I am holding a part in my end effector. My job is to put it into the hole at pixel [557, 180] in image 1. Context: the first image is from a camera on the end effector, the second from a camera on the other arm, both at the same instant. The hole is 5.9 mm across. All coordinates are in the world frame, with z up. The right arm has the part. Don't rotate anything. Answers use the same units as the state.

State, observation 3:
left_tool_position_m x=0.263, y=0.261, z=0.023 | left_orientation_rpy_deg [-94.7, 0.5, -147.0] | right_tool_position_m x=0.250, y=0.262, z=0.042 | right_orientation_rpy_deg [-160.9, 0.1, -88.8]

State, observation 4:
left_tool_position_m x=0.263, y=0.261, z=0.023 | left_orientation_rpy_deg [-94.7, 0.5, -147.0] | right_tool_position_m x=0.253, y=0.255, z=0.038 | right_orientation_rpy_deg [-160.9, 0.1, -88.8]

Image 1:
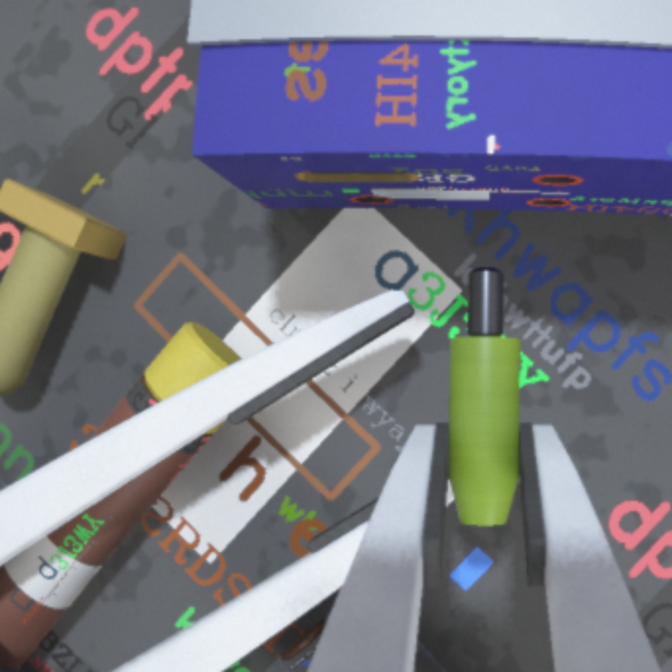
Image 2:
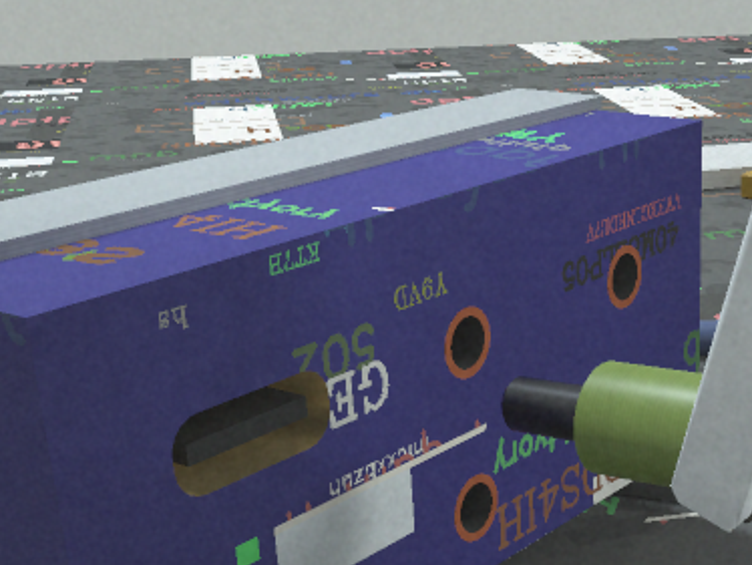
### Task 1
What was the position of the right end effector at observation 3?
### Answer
x=0.250, y=0.262, z=0.042
